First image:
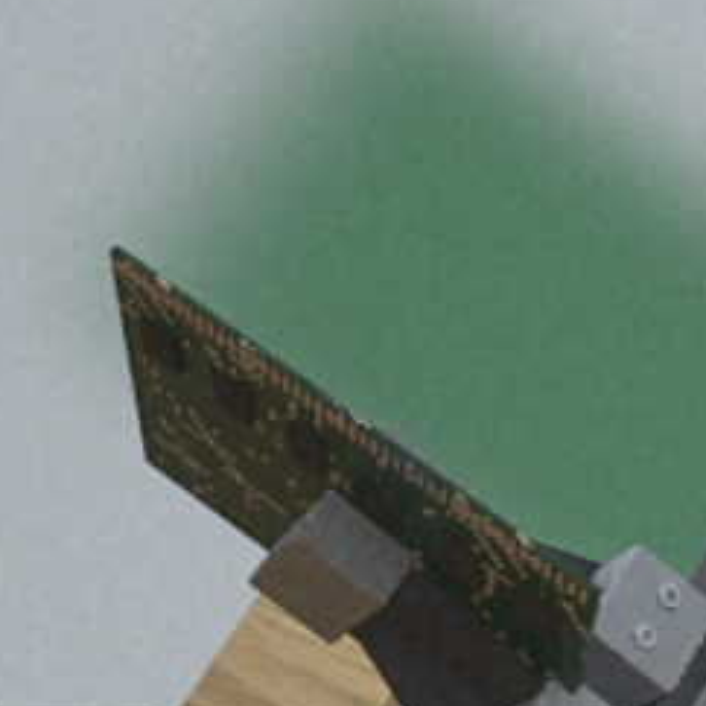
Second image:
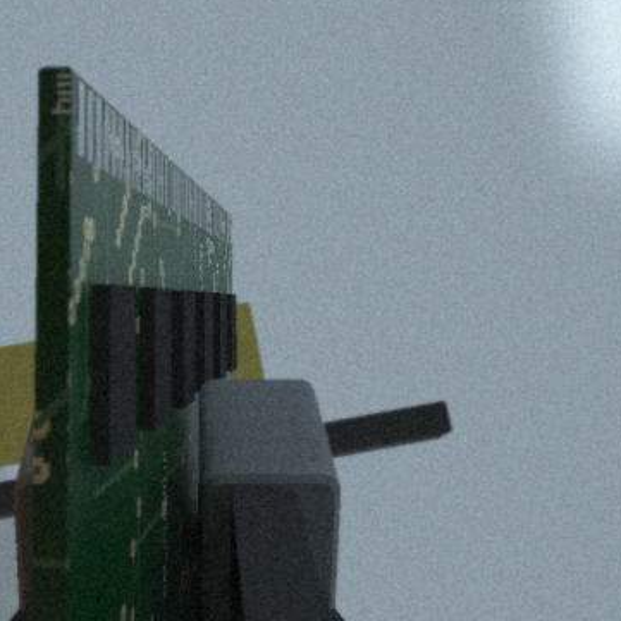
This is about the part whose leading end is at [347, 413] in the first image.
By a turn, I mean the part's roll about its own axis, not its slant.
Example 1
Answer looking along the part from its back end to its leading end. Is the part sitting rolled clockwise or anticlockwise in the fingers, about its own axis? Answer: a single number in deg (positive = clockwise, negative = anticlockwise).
-8
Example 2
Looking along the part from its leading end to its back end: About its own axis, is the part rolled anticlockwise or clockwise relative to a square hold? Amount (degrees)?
Clockwise, 8°
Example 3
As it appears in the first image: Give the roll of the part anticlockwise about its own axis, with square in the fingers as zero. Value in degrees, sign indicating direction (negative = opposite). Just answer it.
-8
